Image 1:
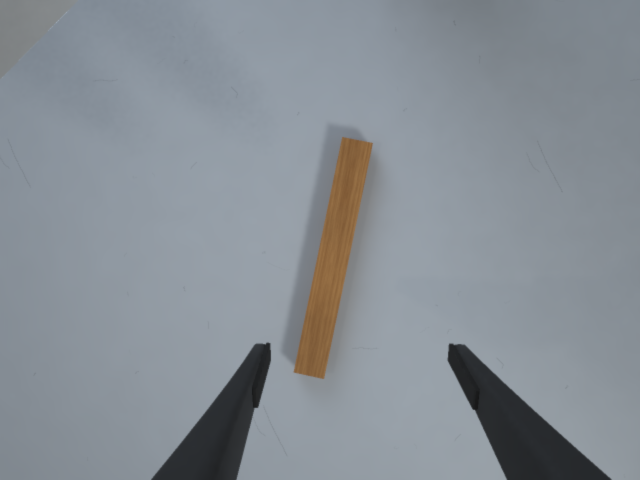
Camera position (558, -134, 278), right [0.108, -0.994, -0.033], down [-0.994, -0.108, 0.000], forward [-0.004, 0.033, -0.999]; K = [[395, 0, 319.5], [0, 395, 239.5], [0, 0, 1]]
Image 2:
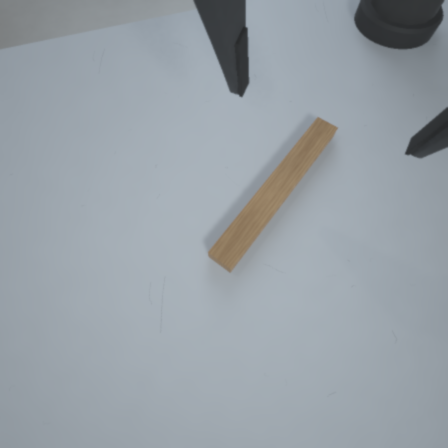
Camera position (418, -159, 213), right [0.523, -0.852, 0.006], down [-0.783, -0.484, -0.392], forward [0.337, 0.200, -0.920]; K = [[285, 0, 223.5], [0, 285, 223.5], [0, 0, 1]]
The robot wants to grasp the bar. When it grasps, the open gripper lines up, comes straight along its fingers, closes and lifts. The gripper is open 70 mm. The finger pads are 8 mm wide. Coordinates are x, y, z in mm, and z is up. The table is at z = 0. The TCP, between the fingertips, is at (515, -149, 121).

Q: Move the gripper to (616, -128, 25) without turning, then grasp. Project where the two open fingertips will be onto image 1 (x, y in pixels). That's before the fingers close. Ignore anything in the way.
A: (279, 149) and (388, 147)

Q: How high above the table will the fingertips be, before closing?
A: 25 mm

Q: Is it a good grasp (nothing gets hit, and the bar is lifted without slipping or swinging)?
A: No.

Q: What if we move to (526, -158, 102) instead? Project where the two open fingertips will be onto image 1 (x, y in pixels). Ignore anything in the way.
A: (299, 316) and (458, 316)

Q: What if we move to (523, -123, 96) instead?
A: (225, 312) and (377, 312)
